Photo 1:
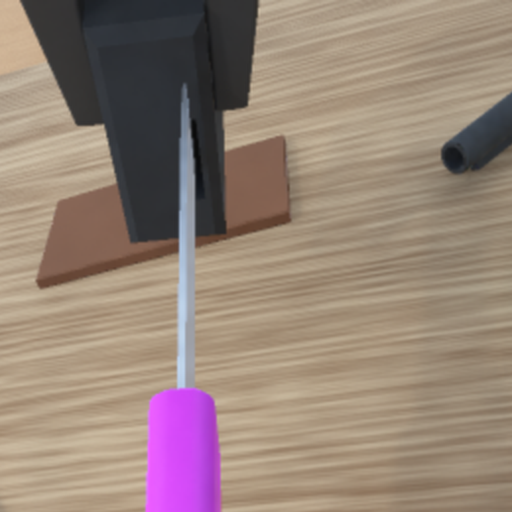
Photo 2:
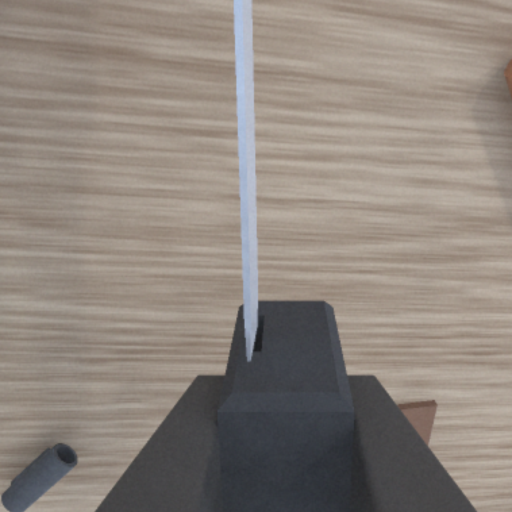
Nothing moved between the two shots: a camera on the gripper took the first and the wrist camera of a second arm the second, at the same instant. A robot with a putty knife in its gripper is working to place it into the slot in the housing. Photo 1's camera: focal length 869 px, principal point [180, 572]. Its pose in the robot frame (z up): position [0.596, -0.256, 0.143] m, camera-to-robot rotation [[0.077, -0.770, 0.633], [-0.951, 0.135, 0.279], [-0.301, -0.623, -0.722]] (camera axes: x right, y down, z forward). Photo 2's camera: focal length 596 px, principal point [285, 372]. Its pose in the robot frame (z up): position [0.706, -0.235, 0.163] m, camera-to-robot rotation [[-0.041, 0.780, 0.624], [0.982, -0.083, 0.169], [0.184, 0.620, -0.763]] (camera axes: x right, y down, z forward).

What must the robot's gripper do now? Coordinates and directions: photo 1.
Shift the putty knife 1 mm right and 10 mm away from the camera. Then slide it straight in.
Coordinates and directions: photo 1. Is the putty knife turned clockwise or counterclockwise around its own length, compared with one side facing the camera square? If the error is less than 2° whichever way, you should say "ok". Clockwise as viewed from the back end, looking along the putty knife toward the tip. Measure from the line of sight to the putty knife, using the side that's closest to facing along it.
Counterclockwise
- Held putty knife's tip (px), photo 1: [188, 124]
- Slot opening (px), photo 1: [193, 161]
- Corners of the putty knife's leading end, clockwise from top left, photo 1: [182, 83], [186, 83], [193, 162], [191, 162]
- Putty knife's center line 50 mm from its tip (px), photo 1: [187, 317]
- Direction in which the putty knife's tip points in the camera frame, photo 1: [0.01, -0.89, 0.46]
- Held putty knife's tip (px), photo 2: [252, 342]
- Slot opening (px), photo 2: [255, 332]
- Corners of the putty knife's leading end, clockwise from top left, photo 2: [254, 325], [257, 325], [250, 361], [247, 361]
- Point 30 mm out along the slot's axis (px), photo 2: [252, 177]
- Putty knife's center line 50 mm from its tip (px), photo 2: [244, 32]
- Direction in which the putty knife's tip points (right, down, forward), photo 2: [0.00, 0.90, 0.44]
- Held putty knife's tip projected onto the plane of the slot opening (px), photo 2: [252, 352]
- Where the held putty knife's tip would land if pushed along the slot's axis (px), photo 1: [188, 117]
